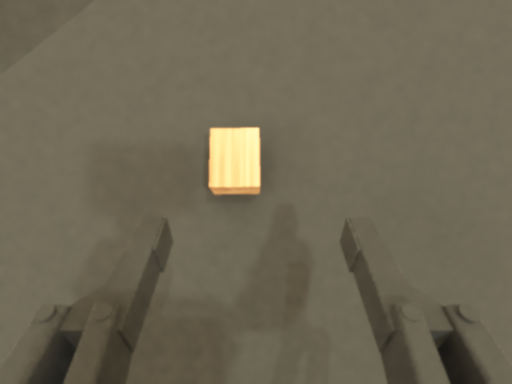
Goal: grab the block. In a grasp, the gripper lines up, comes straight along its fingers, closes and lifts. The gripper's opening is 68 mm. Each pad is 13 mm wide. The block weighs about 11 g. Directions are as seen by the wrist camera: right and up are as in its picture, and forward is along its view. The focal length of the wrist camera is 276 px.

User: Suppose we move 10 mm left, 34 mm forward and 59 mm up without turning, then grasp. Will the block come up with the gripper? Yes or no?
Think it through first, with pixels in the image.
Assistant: Open fingertips: (172, 107) and (303, 107)
Their height above the table: 36 mm
Way in: clear.
Between the pads: nothing. They close 15 mm to the side of it.
Answer: No

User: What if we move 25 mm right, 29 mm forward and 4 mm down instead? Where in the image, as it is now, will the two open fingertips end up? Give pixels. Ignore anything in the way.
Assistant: (237, 230) and (373, 230)

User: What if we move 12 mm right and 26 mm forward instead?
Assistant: (211, 222) and (350, 222)
